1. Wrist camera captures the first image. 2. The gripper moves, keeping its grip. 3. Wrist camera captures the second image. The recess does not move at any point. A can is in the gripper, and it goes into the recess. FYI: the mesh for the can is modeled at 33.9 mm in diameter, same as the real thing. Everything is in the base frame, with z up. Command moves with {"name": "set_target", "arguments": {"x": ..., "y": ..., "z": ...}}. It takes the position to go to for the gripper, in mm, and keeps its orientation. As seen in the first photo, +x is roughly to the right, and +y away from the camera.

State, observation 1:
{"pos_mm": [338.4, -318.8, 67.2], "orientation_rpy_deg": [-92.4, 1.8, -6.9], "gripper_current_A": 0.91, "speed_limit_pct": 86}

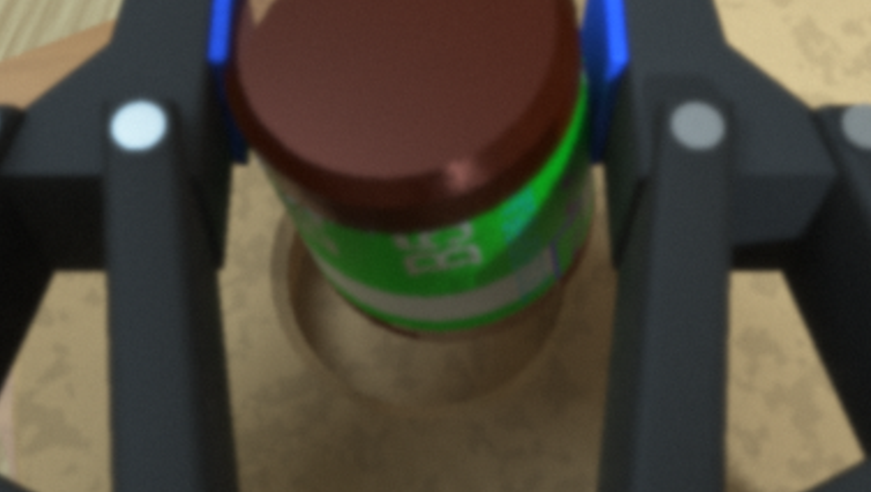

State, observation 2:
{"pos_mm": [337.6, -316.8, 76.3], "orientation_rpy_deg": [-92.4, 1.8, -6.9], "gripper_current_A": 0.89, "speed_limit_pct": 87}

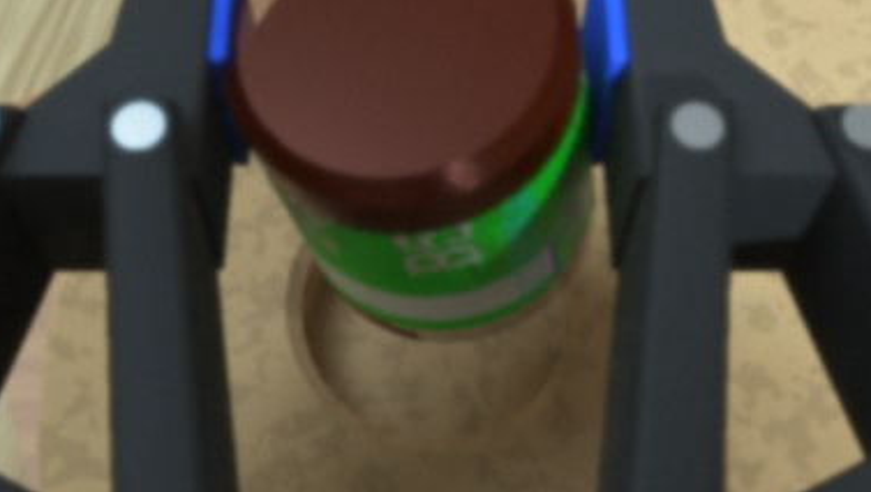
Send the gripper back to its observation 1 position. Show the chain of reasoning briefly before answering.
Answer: Now at [337.6, -316.8, 76.3]
Move by [0.8, -2.0, -9.1]
x: 337.6 + 0.8 = 338.4
y: -316.8 - 2.0 = -318.8
z: 76.3 - 9.1 = 67.2
Final answer: {"name": "set_target", "arguments": {"x": 338.4, "y": -318.8, "z": 67.2}}
